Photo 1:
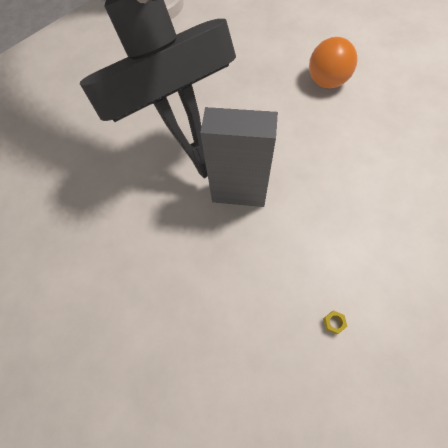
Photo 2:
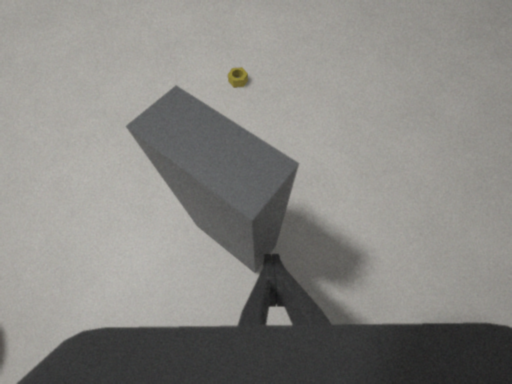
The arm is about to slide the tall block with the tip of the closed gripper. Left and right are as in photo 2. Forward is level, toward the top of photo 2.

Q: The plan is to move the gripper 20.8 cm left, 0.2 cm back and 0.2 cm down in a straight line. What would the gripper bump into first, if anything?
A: The tall block
